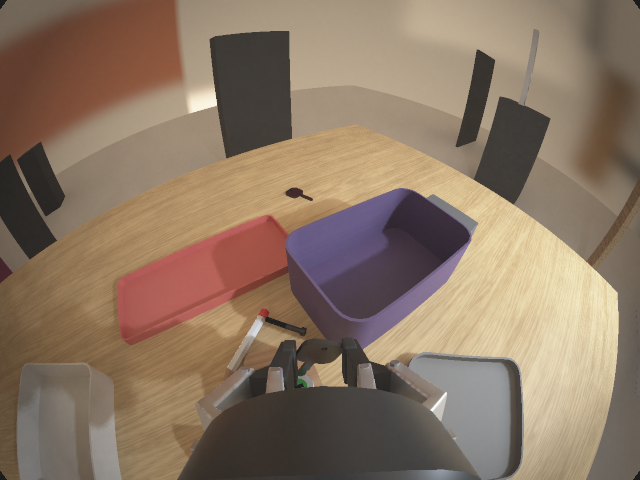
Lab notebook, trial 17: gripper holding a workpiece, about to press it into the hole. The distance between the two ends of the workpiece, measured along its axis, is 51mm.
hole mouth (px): x=298, y=386
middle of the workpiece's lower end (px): x=299, y=374
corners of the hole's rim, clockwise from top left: x=293, y=386, x=302, y=383, x=304, y=386, x=294, y=389
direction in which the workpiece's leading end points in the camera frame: [-0.37, 0.76, 0.53]
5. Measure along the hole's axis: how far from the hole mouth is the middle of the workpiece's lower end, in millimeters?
Unclear from nearly end-on: roughly 0 to 9 mm. A side view would help.
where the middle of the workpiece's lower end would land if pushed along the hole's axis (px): x=299, y=375
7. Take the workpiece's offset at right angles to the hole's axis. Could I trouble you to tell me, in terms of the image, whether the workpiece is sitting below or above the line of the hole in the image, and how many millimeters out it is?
Above, 8.3 mm
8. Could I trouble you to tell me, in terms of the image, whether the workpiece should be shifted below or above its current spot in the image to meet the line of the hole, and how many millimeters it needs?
Below, 8.3 mm
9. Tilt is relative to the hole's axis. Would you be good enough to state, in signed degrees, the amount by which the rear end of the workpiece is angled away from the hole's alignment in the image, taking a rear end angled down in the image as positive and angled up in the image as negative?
-9°
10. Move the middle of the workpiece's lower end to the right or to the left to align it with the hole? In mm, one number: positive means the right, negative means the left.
-0.6
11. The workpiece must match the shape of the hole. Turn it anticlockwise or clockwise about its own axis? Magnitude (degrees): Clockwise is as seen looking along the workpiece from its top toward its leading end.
Can't tell exactly from this view: somewhere between 15 deg anticlockwise and 45 deg anticlockwise. I'd look again from closer, or from another side.
